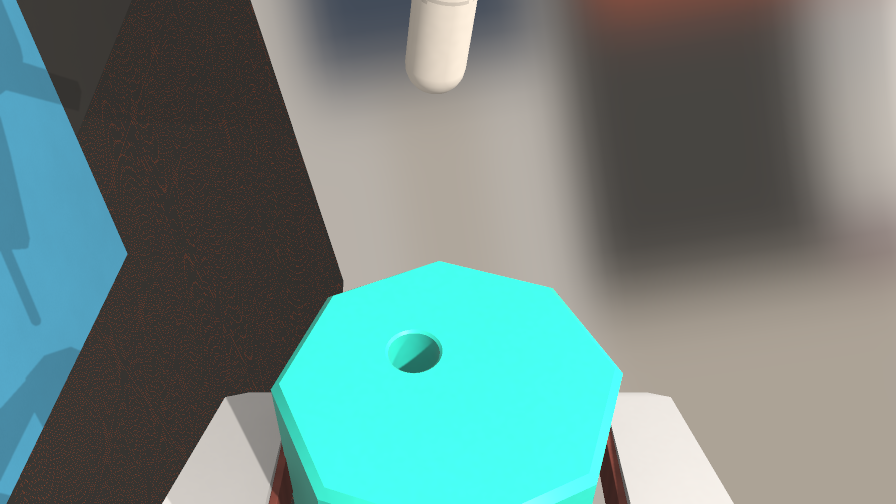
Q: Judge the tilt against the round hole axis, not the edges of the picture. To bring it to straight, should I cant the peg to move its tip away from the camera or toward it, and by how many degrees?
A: Tip toward the camera, 4°
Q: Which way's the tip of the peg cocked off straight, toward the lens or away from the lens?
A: Away
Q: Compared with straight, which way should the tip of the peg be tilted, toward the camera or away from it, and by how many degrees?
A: Toward the camera, 4°
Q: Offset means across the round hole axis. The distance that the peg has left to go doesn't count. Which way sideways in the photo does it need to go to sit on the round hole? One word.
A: left
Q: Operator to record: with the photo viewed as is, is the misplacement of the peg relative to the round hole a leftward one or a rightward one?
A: Rightward
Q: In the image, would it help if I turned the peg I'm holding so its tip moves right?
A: Yes
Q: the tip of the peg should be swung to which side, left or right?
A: right
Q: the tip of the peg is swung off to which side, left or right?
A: left
